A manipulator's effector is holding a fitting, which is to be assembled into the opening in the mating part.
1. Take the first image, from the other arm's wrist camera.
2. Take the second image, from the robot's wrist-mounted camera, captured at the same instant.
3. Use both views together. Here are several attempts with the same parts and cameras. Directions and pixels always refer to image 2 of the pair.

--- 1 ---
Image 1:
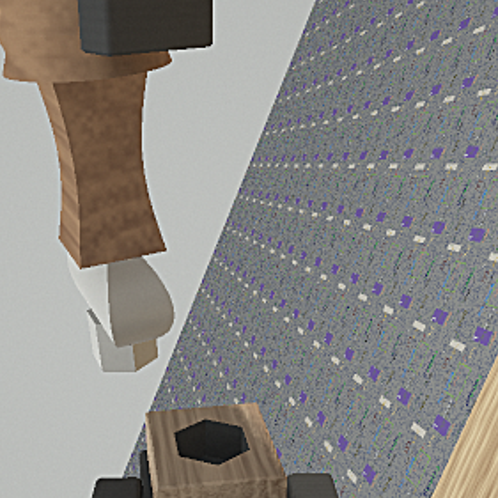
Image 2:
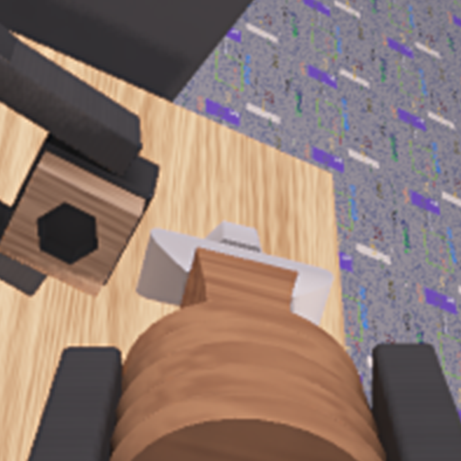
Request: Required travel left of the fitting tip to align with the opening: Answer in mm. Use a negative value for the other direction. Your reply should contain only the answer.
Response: 33.6
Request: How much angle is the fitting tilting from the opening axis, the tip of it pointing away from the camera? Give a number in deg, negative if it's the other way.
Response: 3.8

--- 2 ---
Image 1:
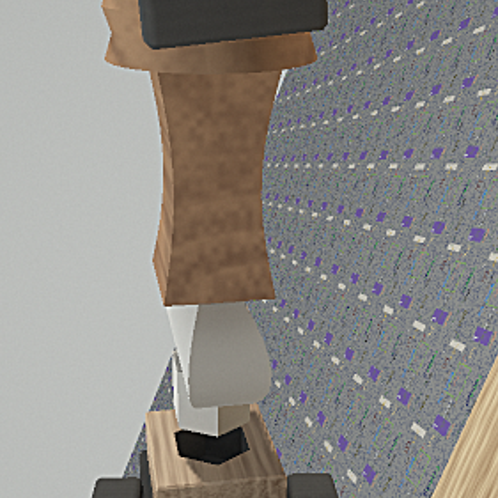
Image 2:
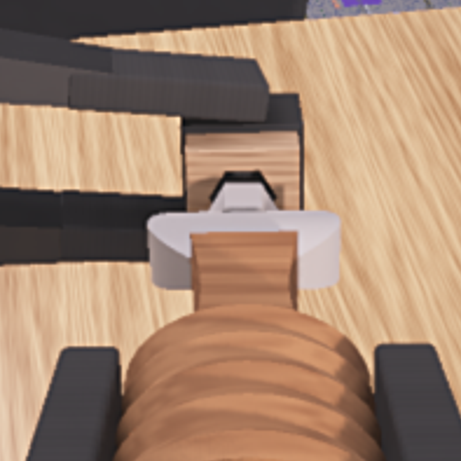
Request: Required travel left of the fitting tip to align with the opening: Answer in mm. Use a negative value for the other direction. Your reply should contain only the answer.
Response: 0.0
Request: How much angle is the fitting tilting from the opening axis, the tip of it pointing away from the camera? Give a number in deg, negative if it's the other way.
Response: 0.0

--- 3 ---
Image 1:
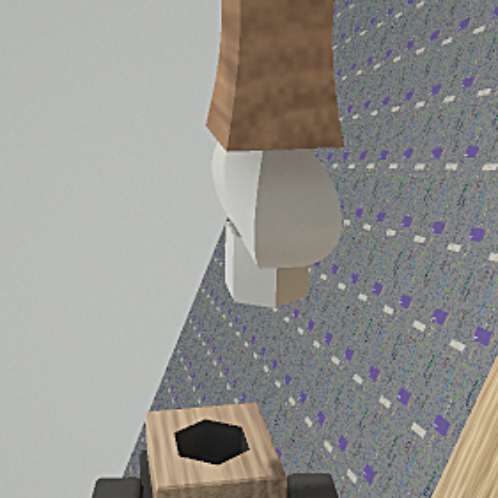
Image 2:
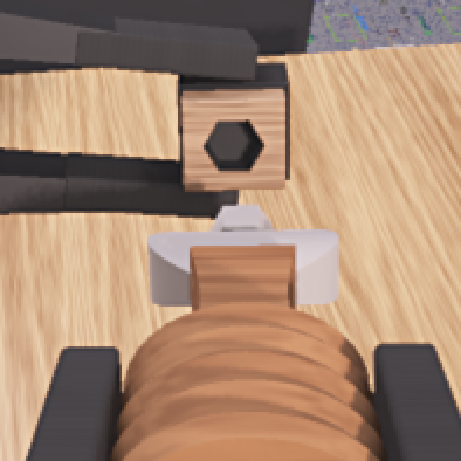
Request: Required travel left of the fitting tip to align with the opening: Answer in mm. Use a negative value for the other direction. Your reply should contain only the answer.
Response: 1.5
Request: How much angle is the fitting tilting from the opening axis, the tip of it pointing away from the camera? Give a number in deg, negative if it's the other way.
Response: -0.3

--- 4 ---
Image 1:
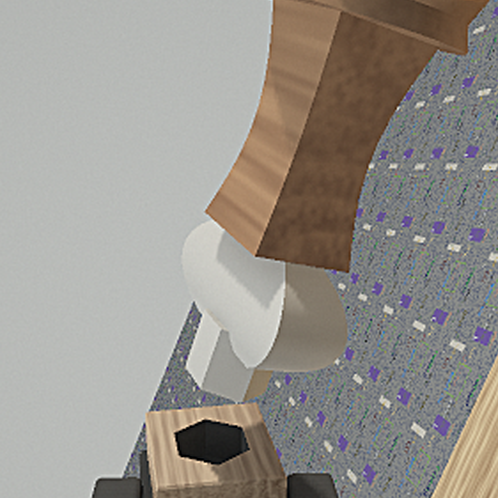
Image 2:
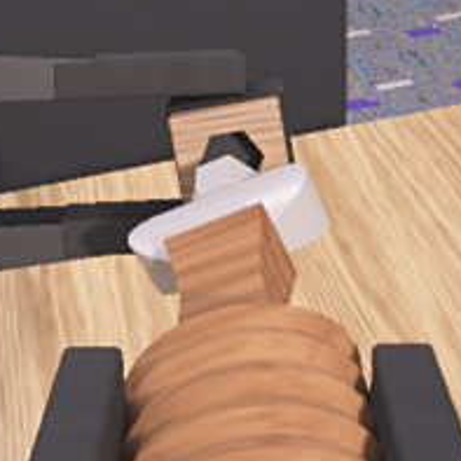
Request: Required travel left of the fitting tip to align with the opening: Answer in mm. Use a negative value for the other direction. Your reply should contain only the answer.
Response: -1.0
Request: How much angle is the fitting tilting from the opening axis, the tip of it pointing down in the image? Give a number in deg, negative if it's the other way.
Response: -17.7

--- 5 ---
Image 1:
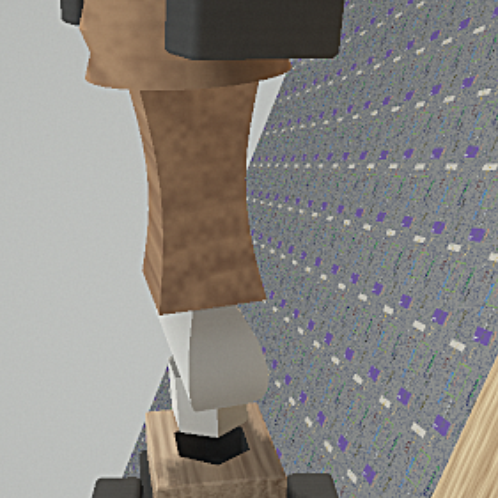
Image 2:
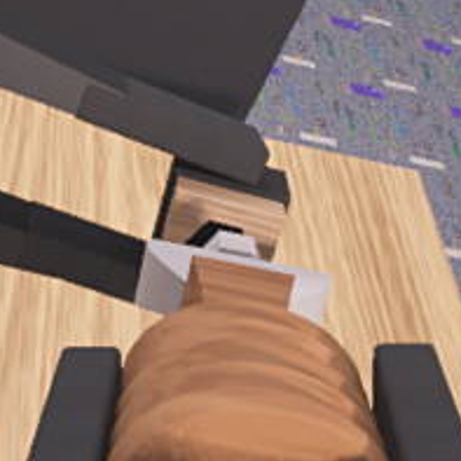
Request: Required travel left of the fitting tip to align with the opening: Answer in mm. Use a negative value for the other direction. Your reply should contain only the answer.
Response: 2.5
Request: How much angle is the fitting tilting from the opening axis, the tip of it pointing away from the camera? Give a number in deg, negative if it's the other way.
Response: 2.8

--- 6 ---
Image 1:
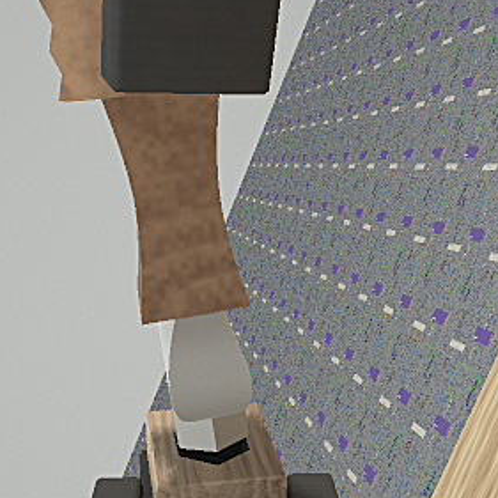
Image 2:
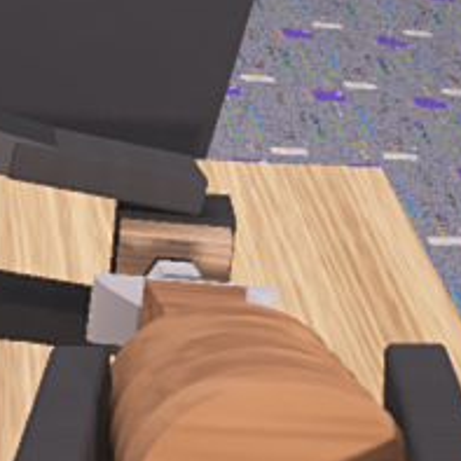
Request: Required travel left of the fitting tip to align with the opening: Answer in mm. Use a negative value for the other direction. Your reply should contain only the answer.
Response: 0.0
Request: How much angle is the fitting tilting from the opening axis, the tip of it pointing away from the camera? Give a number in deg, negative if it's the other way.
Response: 6.0
